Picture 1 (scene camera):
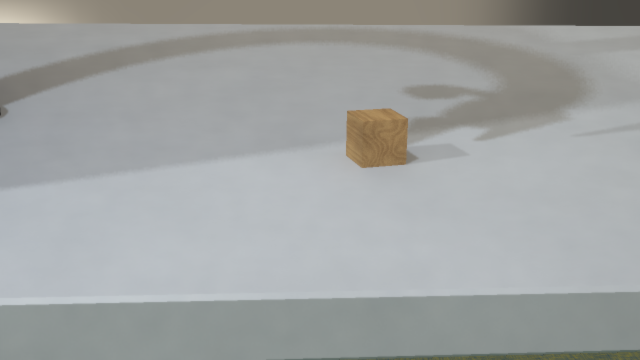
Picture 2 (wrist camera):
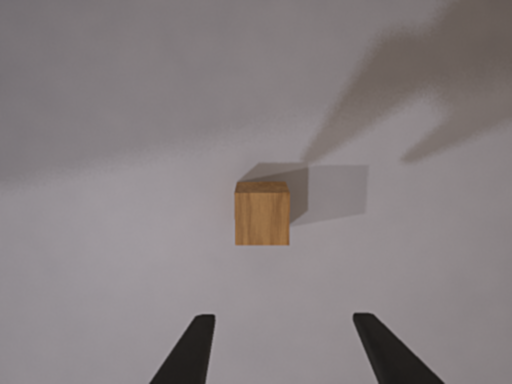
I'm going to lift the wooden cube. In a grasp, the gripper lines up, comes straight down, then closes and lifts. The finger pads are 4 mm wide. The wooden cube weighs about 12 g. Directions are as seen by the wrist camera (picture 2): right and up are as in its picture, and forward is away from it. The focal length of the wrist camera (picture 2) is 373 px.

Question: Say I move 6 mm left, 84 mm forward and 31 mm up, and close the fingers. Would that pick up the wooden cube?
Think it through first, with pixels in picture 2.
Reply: Open fingertips: [220, 211] and [302, 210]
Their height above the table: 7 mm
Way in: clear.
The fingers overlap it by 20 mm from their tips.
Width at the pads: 27 mm
Once gripped, the pads press on it head-on.
Weight: about 12 g
Center of mass: [261, 211], 1 mm horizontally from the middle of where it's gripped
The pads can hold that.
Answer: Yes.

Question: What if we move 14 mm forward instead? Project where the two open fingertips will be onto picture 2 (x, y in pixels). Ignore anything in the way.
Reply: [219, 306] and [342, 304]

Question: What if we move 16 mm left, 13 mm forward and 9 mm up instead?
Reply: [175, 282] and [299, 281]

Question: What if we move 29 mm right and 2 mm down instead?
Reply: [302, 325] and [439, 324]
